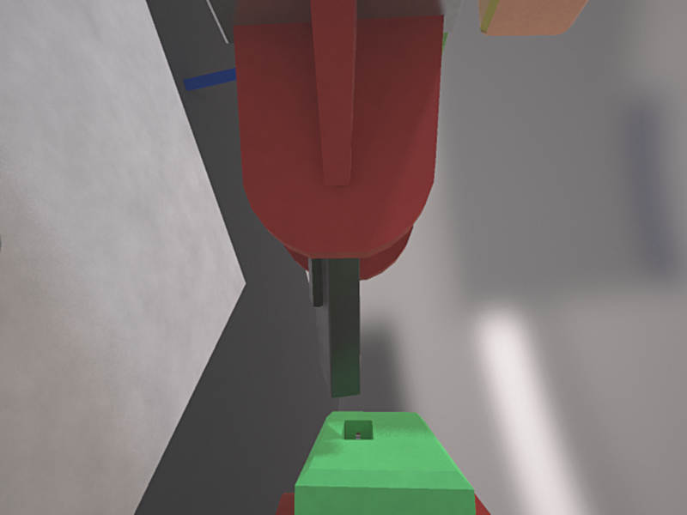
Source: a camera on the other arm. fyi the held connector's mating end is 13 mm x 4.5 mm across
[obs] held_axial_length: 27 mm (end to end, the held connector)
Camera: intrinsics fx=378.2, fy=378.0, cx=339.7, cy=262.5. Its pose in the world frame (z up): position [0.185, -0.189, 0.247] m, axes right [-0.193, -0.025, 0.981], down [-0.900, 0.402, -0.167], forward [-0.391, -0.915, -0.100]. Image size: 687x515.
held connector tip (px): (337, 374)
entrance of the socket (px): (357, 428)
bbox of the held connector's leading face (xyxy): [317, 354, 361, 400]
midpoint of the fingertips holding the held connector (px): (342, 269)
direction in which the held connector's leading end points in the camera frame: [0.02, 0.97, 0.24]
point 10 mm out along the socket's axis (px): (357, 365)
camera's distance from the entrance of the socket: 6.7 cm
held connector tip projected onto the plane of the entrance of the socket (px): (337, 433)
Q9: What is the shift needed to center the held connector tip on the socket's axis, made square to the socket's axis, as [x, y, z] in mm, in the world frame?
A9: [-2.2, -2.4, 2.9]
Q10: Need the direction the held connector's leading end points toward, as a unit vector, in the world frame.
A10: [-0.97, 0.17, -0.17]
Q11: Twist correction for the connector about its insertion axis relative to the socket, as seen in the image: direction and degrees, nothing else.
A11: clockwise 15°
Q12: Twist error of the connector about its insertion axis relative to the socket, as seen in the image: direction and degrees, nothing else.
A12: counterclockwise 15°
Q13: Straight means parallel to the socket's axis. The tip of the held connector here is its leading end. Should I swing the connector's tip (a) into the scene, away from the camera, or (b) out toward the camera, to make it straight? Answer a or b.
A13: b
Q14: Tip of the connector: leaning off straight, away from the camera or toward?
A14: Away
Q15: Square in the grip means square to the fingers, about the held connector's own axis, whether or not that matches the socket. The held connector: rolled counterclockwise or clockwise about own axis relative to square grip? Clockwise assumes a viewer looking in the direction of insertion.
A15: counterclockwise
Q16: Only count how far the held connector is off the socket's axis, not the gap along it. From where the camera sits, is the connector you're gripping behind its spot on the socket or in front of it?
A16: In front
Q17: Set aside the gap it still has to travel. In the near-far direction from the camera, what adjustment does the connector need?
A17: Move it farther from the camera.
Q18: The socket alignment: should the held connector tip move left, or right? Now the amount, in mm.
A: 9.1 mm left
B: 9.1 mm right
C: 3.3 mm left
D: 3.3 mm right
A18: D
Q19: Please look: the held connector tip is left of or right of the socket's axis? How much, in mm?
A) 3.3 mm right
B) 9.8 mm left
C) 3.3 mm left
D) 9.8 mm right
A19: C
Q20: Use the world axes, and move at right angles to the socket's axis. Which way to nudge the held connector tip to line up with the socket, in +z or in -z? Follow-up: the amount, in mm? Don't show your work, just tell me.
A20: +z, 2.9 mm
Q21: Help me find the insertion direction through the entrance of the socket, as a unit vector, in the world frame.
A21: [-0.81, 0.57, -0.14]
